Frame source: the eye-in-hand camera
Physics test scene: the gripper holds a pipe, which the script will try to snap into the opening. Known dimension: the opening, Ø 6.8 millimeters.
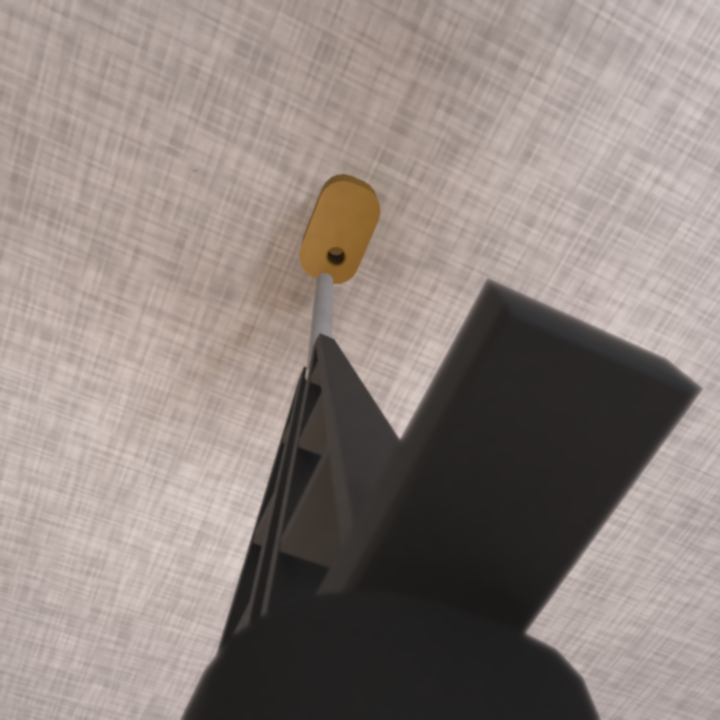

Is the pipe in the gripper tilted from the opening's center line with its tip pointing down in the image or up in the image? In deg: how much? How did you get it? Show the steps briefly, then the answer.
Tip at [324, 281]
50 mm back along its center line: [321, 326]
If it were straight, that would be at [321, 327]
The difference has a component of 0.6 px up in the image
At about 3.05 px/mm, that's 0.6 / 3.05 = 0.2 mm
Its rear end leans asin(0.2 / 50) = 0° that way
Answer: 0°
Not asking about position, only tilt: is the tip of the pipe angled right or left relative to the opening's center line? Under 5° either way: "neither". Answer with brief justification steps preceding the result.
Tip at [324, 281]
50 mm back along its center line: [321, 326]
If it were straight, that would be at [321, 327]
The difference has a component of 0.4 px right
At about 3.25 px/mm, that's 0.4 / 3.25 = 0.1 mm
Its rear end leans asin(0.1 / 50) = 0° that way
Answer: neither
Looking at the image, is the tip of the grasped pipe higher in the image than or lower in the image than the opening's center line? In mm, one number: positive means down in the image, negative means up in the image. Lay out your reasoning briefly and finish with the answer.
Tip at [324, 281], opening at [336, 256]
Gap along the axis ≈ 9.4 mm
Pushed straight in, it lands at [325, 274]
Its miss has a component of 17.7 px down in the image
Scale that way ≈ 2.49 px/mm
Offset = 17.7 / 2.49 = 7.1 mm
Answer: 7.1
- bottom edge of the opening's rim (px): [336, 265]
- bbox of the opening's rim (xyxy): [327, 248, 344, 265]
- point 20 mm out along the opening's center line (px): [335, 270]
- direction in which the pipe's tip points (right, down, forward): [-0.03, -0.39, 0.92]
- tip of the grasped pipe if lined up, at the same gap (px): [335, 263]
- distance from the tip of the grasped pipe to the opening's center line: 8.3 mm
